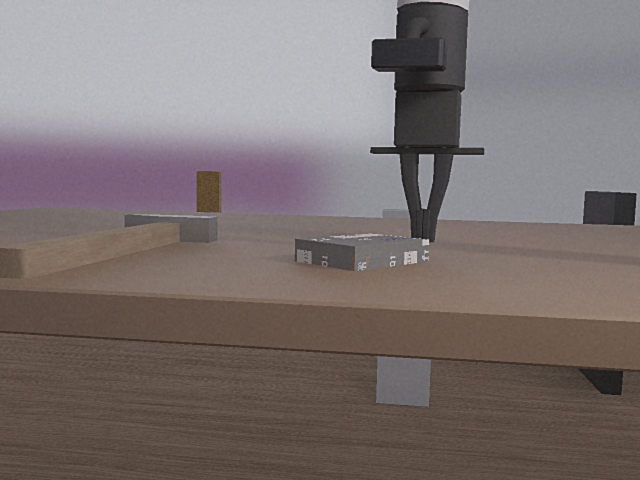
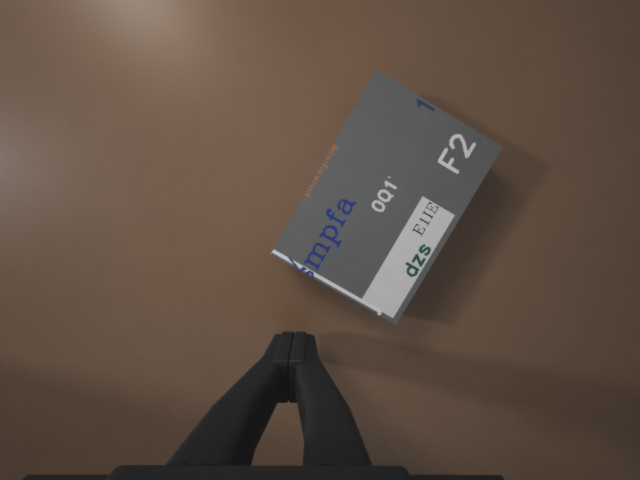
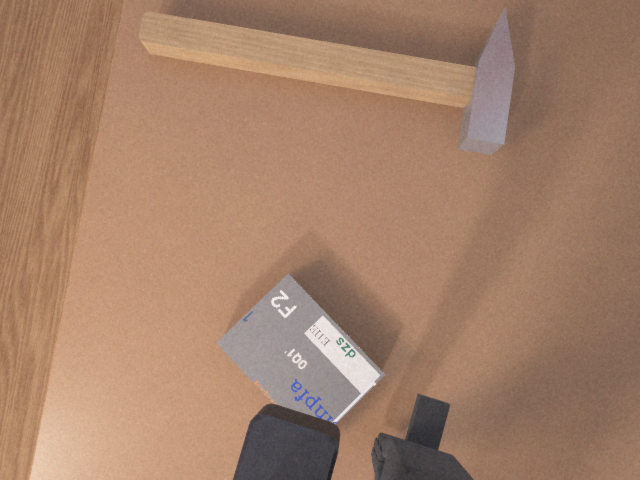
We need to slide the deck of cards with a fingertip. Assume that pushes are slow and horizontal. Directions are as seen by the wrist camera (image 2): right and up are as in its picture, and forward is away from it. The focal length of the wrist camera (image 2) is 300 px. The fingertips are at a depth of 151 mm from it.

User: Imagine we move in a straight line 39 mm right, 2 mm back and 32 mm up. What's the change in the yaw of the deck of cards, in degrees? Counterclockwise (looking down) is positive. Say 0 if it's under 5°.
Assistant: 13
